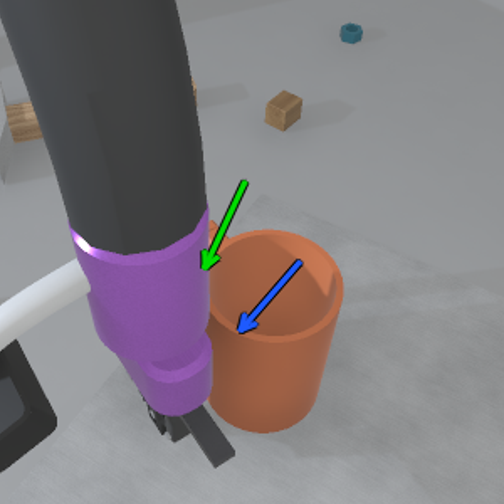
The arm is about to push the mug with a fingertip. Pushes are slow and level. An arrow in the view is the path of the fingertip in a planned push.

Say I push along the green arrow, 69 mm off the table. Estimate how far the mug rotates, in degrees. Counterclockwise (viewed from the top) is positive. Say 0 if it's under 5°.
29
